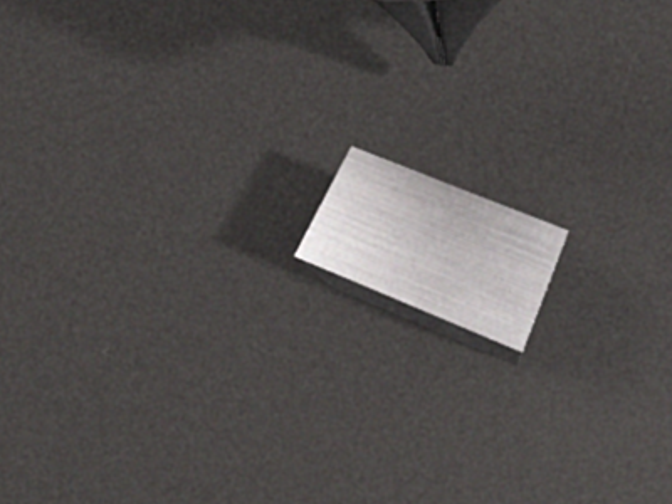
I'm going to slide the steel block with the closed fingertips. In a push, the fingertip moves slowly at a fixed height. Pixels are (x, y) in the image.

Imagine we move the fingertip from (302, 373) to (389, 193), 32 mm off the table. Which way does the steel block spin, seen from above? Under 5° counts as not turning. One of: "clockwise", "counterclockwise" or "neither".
clockwise
